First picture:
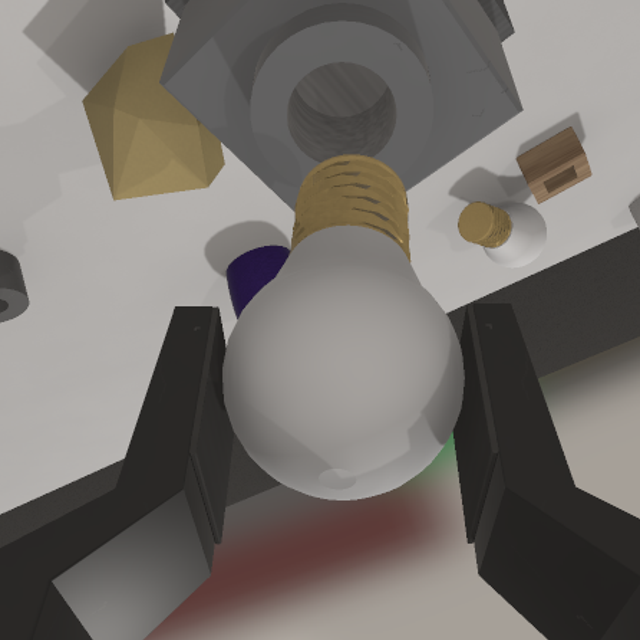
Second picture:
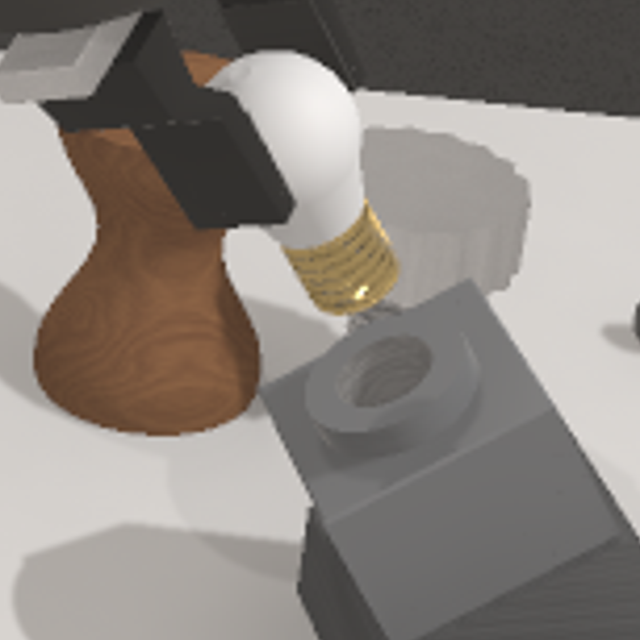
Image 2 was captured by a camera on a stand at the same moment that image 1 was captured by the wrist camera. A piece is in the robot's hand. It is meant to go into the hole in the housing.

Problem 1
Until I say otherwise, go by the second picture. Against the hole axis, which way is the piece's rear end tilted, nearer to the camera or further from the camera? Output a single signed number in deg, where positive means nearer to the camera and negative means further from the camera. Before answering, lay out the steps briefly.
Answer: If it were straight, the piece would be seen about 55° from end-on
It's seen about 52° from end-on
Its rear end leans 55 - 52 = 3° nearer to the camera, so its leading end points further from the camera
Answer: +3

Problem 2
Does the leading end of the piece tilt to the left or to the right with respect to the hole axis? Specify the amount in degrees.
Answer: Right, 1°
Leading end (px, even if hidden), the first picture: (352,201)
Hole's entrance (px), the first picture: (341,117)
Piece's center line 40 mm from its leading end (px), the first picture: (341,410)
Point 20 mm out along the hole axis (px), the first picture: (342,187)
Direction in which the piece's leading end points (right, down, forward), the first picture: [0.06, -0.78, 0.63]
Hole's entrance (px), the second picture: (384,371)
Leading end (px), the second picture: (356,282)
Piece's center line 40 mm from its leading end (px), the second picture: (263,115)
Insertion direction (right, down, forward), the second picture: [0.45, 0.74, 0.50]
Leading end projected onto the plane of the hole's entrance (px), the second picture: (400,364)
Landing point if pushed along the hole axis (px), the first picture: (350,132)

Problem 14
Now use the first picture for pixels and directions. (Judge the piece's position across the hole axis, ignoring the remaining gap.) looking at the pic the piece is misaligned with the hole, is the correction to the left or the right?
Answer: to the left

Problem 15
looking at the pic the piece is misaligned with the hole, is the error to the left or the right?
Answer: to the right

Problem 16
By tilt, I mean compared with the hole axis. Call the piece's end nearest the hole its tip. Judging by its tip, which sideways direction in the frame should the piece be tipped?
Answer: Left

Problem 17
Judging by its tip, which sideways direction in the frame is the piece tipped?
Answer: Right

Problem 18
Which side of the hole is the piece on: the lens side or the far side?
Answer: the far side

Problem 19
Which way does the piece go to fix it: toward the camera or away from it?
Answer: Toward the camera, 2.7 mm.
